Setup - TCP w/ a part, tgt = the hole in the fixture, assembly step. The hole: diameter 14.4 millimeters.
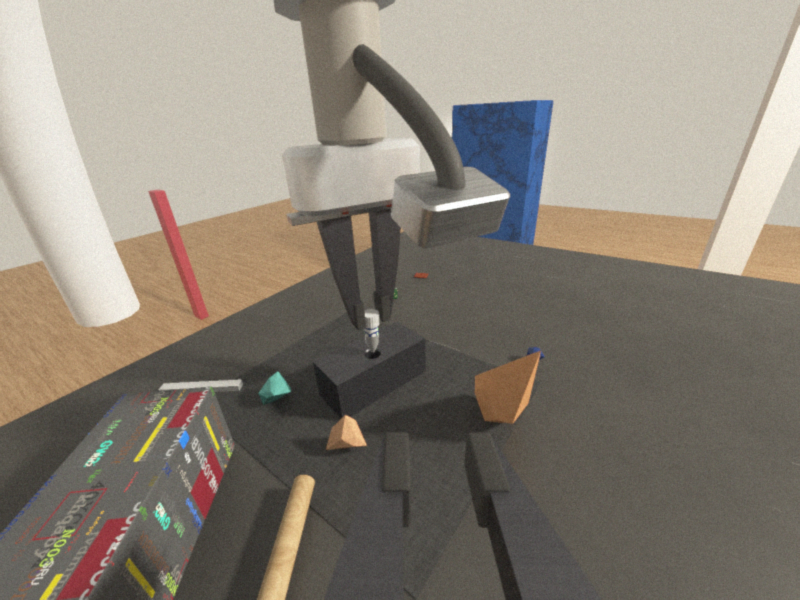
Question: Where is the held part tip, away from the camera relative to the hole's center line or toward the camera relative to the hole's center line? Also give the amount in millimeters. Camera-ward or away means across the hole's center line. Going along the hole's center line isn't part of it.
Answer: 0.2 mm away
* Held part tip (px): (372, 351)
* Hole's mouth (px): (372, 353)
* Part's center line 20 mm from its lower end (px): (371, 333)
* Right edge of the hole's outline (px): (380, 352)
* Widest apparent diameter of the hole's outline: 16 px
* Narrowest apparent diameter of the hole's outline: 9 px
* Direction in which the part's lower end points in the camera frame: [0.01, 0.89, 0.47]
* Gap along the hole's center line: 2.4 mm
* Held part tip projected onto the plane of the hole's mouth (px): (372, 353)
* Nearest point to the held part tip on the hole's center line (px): (372, 351)
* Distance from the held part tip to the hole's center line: 0.4 mm
